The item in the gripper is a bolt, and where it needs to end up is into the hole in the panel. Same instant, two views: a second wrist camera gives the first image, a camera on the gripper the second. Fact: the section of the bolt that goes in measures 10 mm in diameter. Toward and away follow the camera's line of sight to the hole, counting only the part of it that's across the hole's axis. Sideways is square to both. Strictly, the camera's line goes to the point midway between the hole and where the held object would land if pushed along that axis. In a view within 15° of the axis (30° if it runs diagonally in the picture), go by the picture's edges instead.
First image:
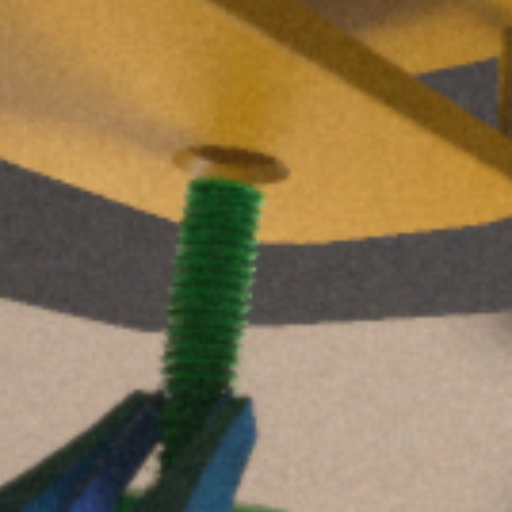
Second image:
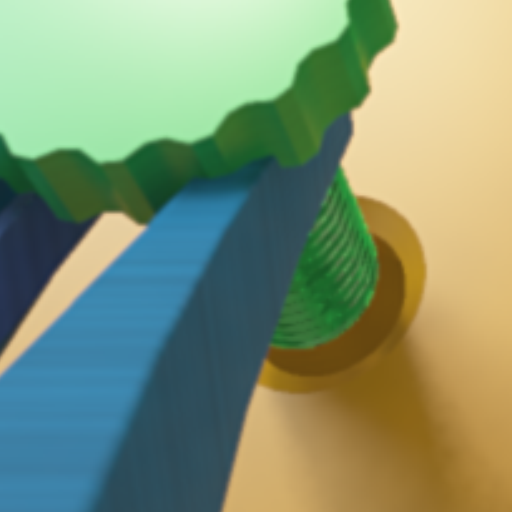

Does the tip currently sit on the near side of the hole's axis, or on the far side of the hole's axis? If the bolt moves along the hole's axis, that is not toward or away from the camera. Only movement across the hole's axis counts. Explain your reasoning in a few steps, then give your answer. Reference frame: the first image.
The first image: tip at (226, 189), hole at (231, 166)
The second image: tip at (309, 283), hole at (322, 290)
Let g be the gap along the axis, d the offset away from the first image's camera, and s the offset to the right in the first image
s ≈ -0.3 mm
In the first image it looks 2.7 mm out along the axis: 0.96 g + 0.3 d = 2.7
In the second image it looks -0.5 mm across the axis (right is positive): 0.87 d - 0.5 s = -0.5
Solving: g = 3.0 mm, d = -0.7 mm
=> near side
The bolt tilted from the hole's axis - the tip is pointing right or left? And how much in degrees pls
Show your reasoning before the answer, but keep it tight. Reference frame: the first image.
Tip at (226, 189)
20 mm back along its center line: (201, 355)
If it were straight, that would be at (210, 356)
The difference has a component of 8.8 px left
At about 8.56 px/mm, that's 8.8 / 8.56 = 1.0 mm
Its tail end leans asin(1.0 / 20) = 3° that way, so its tip points right
=> 3 degrees right
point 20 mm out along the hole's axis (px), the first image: (214, 330)
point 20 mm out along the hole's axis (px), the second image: (247, 165)
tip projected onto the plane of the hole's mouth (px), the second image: (319, 300)
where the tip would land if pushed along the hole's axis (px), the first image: (229, 164)
